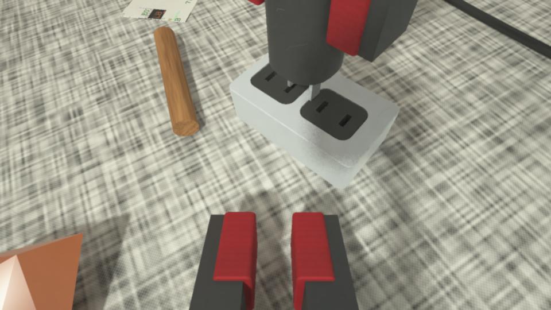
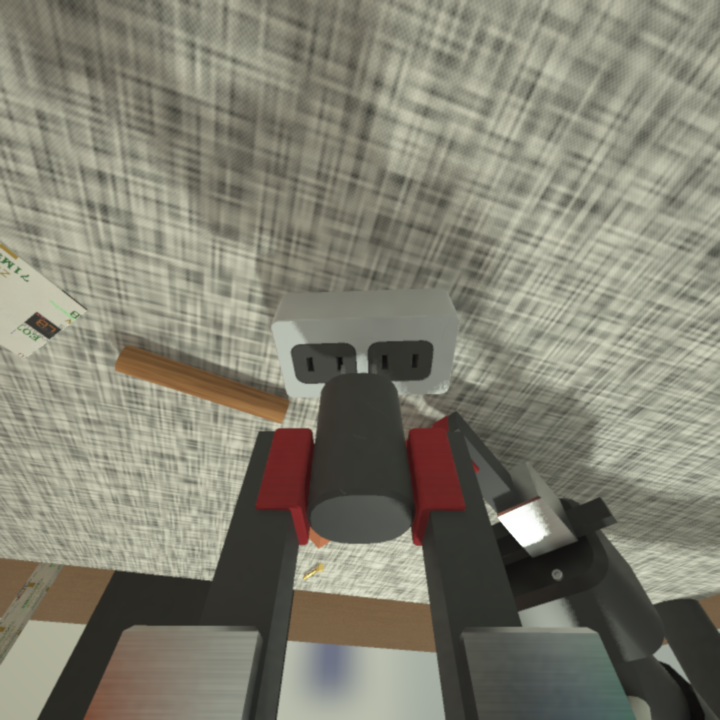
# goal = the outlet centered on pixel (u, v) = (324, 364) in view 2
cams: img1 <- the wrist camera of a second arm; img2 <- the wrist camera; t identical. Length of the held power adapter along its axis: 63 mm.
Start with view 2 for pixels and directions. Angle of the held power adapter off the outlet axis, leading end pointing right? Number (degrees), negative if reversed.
-0.9

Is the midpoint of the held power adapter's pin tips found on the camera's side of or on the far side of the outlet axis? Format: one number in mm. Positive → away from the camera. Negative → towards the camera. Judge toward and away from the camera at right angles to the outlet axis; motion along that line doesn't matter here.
-1.4
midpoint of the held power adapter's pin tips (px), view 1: (303, 89)
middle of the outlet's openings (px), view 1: (280, 81)
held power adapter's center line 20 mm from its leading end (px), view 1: (305, 55)
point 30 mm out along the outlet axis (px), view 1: (278, 27)
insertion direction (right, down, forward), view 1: [0.06, 0.50, 0.87]
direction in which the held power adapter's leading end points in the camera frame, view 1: [0.04, 0.49, 0.87]
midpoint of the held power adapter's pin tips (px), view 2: (358, 370)
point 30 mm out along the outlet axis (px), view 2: (317, 417)
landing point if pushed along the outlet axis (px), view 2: (358, 364)
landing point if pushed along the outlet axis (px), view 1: (302, 95)
